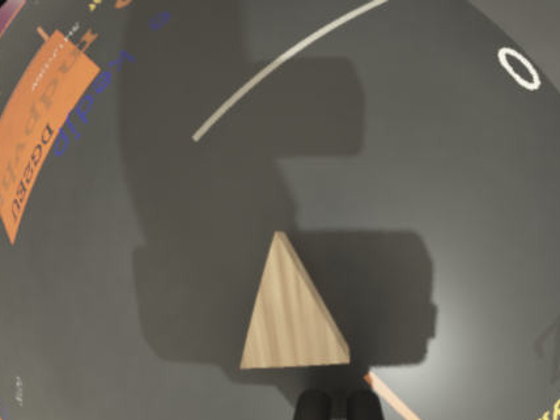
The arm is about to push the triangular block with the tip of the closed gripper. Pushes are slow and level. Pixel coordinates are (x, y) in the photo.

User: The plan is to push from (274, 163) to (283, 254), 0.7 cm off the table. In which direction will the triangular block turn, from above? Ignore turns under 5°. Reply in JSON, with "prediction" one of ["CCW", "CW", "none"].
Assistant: {"prediction": "none"}
